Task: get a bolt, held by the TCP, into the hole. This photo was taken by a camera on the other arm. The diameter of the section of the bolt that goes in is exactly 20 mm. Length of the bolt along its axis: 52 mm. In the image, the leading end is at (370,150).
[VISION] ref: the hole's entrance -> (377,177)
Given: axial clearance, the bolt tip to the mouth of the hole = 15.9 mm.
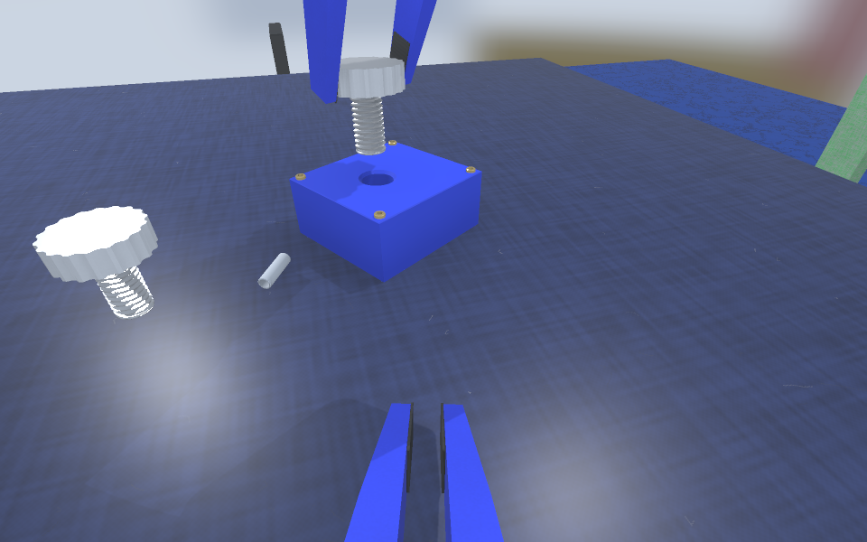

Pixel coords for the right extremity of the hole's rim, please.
(393,176)
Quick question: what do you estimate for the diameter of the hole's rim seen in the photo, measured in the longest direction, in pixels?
32
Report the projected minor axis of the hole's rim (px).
13
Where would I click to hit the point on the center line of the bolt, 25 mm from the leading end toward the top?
(367,110)
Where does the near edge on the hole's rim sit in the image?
(378,184)
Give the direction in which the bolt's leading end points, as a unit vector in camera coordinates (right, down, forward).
[0.01, 0.83, 0.56]
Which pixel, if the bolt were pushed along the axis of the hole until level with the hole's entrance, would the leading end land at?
(372,173)
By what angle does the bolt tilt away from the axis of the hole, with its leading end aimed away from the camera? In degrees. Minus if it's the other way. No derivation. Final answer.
-3
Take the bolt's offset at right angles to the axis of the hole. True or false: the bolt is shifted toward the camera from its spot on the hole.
False
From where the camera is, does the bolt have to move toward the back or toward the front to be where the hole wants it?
front
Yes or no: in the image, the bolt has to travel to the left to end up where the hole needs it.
No
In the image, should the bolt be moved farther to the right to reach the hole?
Yes
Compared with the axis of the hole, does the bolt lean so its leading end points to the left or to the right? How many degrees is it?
0 degrees
